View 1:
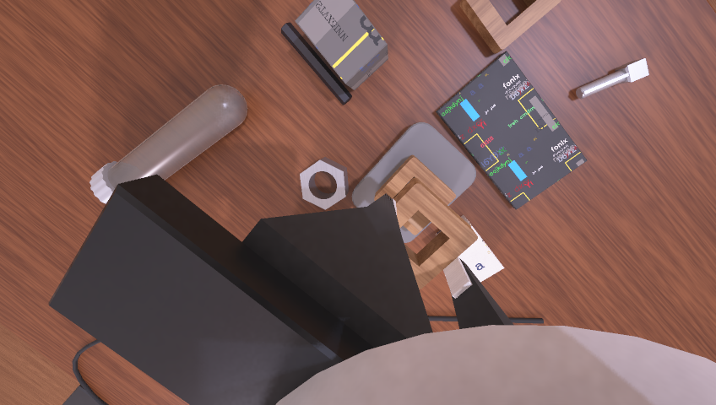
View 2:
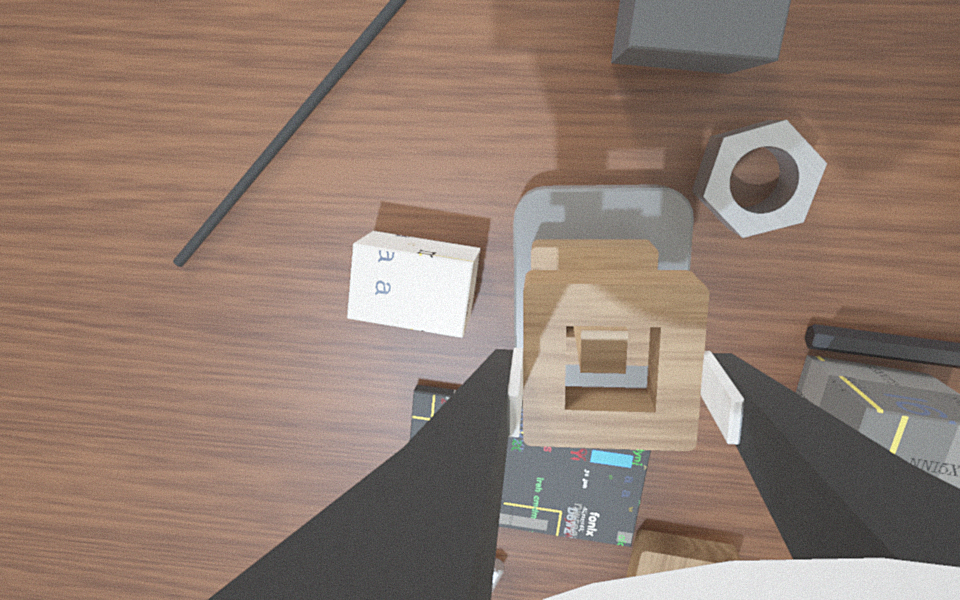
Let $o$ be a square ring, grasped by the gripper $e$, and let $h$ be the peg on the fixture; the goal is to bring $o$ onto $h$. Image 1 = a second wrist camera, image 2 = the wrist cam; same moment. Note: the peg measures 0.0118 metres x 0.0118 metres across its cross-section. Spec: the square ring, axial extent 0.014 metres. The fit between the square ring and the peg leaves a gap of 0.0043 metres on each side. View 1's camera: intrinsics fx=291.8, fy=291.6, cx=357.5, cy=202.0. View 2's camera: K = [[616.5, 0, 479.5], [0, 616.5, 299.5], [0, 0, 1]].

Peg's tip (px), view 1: [419, 217]
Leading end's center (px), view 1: [416, 228]
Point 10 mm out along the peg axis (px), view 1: [421, 223]
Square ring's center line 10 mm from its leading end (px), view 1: [417, 236]
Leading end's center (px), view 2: [606, 348]
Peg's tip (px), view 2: [603, 352]
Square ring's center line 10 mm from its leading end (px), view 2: [610, 363]
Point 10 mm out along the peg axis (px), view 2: [607, 366]
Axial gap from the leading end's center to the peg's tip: 8.4 mm
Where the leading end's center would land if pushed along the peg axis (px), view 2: [602, 336]
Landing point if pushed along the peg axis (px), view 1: [414, 223]
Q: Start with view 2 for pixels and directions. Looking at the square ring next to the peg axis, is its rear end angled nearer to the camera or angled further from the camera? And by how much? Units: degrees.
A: 0 deg
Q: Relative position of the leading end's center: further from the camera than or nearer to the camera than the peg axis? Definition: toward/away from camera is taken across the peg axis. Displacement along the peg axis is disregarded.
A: Nearer
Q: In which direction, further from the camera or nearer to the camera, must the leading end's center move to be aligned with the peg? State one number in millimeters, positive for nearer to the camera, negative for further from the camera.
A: -4.2
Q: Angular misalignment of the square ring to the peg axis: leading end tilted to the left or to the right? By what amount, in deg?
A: 0 deg
